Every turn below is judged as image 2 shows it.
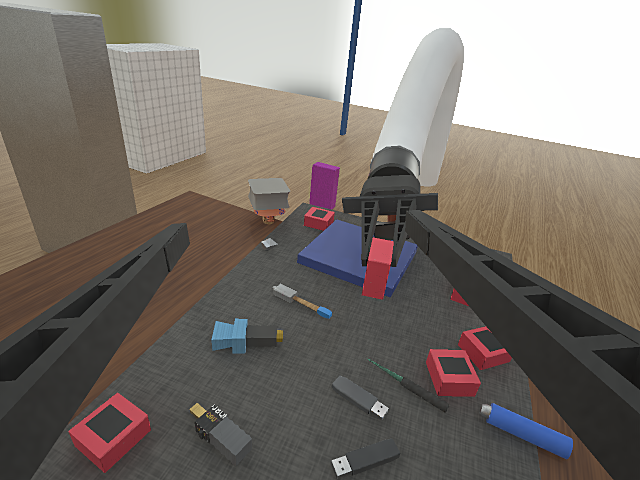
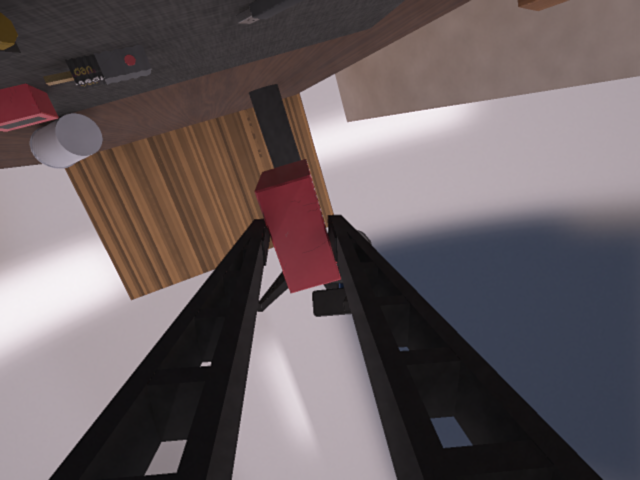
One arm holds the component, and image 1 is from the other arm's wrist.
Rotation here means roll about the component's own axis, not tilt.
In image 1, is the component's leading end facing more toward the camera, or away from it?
toward
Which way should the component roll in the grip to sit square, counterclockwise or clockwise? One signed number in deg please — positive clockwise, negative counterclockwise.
14
